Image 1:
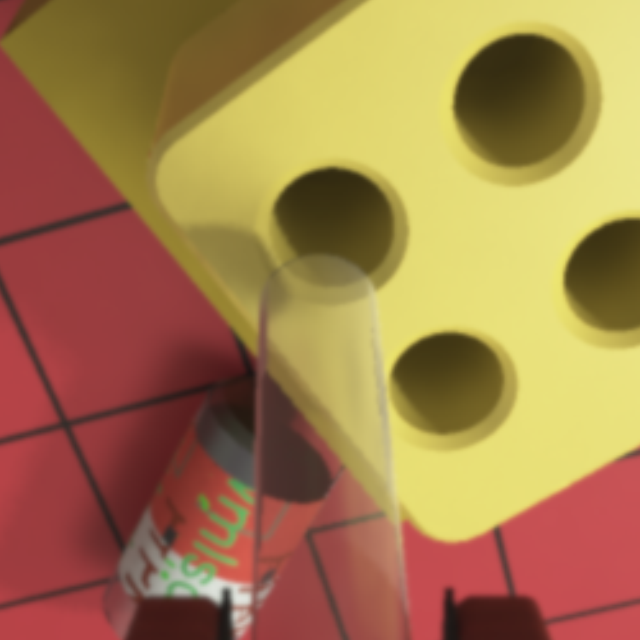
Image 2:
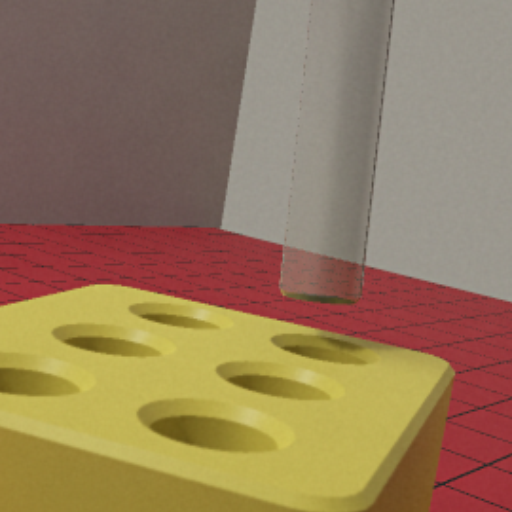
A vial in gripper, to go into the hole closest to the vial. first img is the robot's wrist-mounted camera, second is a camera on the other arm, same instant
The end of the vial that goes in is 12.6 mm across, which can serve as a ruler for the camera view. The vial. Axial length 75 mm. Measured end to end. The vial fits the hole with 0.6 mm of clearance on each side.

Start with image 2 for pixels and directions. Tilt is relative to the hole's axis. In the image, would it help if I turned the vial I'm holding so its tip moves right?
No
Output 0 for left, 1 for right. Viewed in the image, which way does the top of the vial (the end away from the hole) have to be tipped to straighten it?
1
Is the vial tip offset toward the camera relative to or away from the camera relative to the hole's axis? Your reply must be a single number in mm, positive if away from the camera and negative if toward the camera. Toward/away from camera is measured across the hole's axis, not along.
+4.8
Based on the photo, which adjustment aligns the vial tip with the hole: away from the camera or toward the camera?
Toward
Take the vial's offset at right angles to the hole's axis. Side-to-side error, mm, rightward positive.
-2.2 mm
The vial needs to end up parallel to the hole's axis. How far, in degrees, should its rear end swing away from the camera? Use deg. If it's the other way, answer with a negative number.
-3
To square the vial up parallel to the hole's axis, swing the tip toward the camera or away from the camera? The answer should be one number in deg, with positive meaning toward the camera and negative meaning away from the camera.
-3
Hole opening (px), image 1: (332, 234)
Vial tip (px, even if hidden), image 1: (318, 303)
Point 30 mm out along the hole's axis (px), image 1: (339, 366)
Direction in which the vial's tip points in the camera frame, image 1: [-0.03, -0.67, 0.74]
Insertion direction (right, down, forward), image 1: [-0.03, -0.61, 0.79]
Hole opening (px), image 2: (325, 348)
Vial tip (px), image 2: (319, 298)
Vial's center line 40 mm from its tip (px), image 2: (348, 36)
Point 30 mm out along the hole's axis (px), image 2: (359, 149)
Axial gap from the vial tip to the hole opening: 6.5 mm
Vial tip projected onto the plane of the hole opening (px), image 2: (312, 339)
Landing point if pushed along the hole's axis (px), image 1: (317, 277)
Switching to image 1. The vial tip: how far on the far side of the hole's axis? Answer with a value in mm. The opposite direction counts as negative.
+4.9
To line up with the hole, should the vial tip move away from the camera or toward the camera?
Toward
